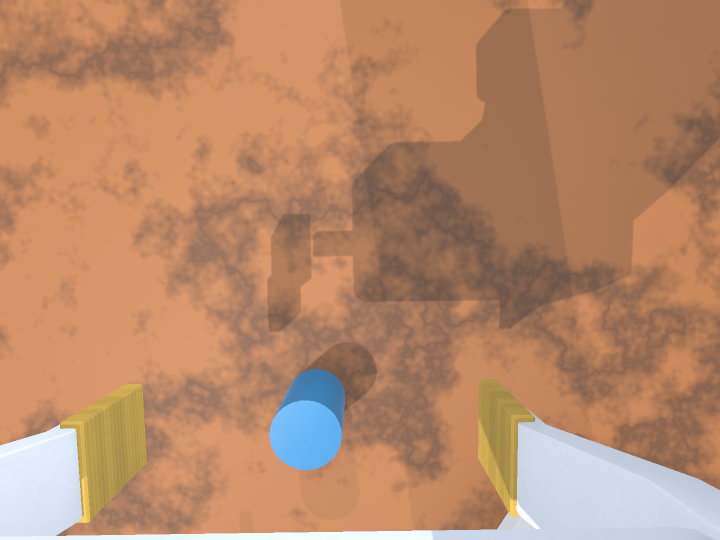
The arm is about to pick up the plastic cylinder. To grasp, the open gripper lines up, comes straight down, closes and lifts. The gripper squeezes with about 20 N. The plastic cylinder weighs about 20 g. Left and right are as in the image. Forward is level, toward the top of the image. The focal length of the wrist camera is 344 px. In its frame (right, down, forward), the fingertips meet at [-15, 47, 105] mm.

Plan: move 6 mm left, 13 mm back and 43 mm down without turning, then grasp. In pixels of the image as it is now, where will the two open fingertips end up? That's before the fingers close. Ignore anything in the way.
[193, 400] and [428, 397]

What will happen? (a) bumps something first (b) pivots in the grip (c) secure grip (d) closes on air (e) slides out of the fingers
c

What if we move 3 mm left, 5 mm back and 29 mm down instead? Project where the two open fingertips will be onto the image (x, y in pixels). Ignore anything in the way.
[185, 397] and [445, 393]

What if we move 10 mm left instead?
[111, 424] and [444, 419]

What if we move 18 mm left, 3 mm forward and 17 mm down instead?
[123, 391] and [411, 387]

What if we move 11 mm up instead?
[120, 444] and [491, 439]

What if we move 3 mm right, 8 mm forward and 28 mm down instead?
[197, 366] and [460, 362]

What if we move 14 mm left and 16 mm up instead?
[53, 455] and [445, 450]
